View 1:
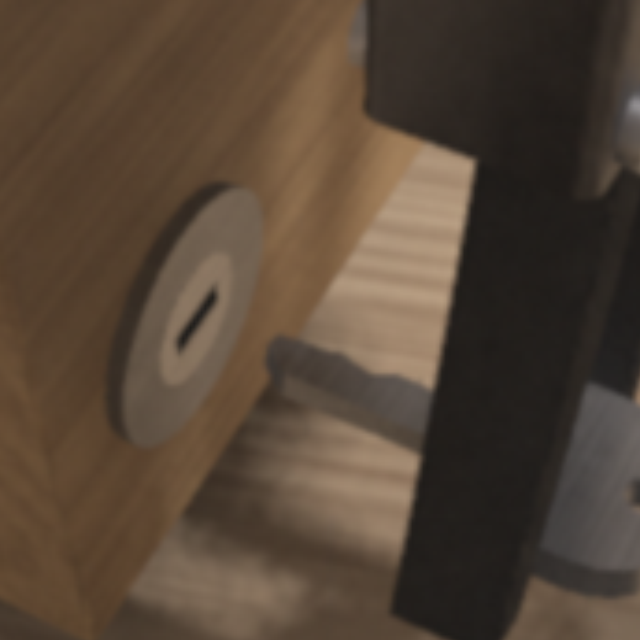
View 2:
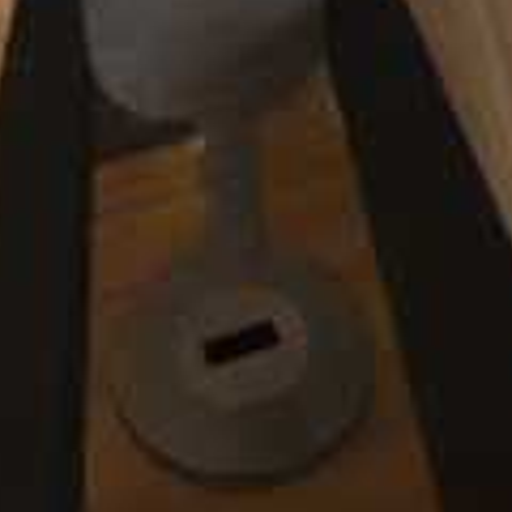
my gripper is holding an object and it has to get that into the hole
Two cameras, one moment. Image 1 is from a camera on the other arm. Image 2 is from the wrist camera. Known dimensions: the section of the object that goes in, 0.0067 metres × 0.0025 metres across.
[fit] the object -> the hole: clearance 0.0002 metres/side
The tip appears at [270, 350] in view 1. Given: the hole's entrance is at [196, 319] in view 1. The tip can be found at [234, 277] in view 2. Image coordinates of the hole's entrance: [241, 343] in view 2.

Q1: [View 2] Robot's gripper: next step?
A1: Twist the object 13.6° anticlockwise, as seen from its tail end. Then slide it straight in.
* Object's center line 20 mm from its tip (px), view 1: [478, 439]
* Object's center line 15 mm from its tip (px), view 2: [218, 137]
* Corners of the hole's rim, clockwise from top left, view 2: [199, 343], [272, 319], [283, 344], [209, 369]
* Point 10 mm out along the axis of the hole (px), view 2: [231, 254]
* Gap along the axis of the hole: 0.75 cm
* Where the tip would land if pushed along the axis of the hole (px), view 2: [241, 344]
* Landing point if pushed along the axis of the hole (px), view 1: [196, 318]
